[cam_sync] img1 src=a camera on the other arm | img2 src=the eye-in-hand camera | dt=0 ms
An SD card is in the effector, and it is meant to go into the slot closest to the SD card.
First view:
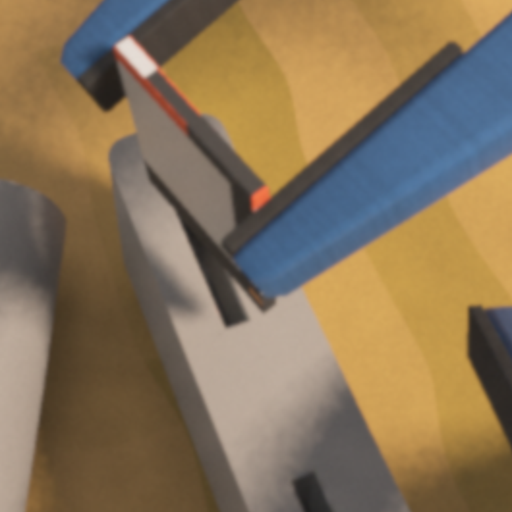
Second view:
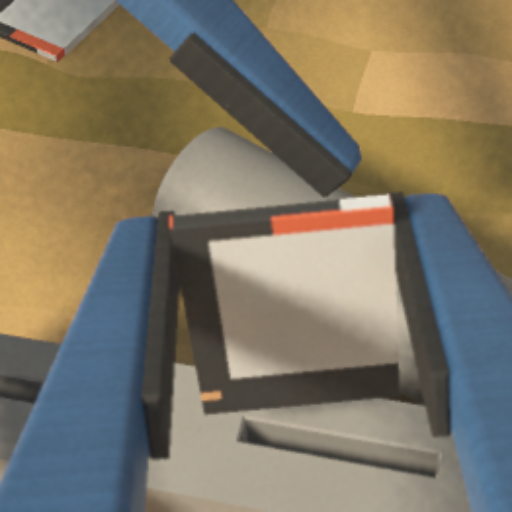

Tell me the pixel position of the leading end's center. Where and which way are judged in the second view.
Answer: (301, 399)

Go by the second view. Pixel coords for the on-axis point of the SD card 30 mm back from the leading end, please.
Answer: (281, 224)

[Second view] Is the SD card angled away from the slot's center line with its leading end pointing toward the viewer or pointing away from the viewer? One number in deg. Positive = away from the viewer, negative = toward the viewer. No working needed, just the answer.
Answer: -6

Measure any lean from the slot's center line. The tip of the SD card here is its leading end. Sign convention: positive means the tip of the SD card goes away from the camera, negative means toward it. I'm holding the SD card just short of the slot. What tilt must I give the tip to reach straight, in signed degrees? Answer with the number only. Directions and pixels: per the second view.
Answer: 6

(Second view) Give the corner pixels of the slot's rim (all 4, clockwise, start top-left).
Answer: (245, 417), (439, 452), (436, 476), (239, 439)

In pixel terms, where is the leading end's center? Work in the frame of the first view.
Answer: (210, 241)

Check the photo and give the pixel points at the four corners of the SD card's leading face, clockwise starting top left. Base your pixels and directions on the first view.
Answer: (149, 181), (162, 172), (276, 304), (263, 314)

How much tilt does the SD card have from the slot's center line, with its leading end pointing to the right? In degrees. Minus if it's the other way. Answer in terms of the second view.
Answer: 1

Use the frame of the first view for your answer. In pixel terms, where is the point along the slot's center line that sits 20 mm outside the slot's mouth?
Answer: (199, 165)

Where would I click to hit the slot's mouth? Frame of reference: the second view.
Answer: (338, 446)

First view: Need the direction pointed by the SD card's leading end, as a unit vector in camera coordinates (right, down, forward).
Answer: [0.09, 0.49, 0.86]

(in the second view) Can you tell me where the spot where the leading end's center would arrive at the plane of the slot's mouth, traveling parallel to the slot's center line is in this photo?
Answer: (304, 437)

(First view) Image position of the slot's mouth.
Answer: (201, 244)

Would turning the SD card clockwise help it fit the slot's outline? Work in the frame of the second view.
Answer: Yes.

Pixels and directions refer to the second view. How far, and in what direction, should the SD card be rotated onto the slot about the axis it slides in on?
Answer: 16 degrees clockwise

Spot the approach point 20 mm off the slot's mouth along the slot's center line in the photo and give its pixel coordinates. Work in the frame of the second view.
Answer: (334, 355)

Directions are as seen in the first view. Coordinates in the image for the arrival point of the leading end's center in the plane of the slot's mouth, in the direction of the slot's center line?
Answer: (211, 272)

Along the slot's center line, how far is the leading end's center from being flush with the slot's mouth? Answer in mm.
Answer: 8.7 mm

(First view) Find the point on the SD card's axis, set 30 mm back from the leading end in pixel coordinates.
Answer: (189, 122)

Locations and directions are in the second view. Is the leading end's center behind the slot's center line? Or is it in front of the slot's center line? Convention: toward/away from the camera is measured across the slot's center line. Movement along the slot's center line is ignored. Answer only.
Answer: Behind

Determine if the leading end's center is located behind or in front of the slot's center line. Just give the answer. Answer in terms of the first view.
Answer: In front

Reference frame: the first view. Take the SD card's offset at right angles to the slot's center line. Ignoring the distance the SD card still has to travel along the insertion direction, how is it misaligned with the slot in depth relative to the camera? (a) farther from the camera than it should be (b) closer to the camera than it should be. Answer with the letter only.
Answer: b

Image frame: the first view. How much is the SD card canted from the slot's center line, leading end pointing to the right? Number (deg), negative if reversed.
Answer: 4

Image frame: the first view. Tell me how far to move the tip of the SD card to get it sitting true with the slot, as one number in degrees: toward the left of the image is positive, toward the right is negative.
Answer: 4°
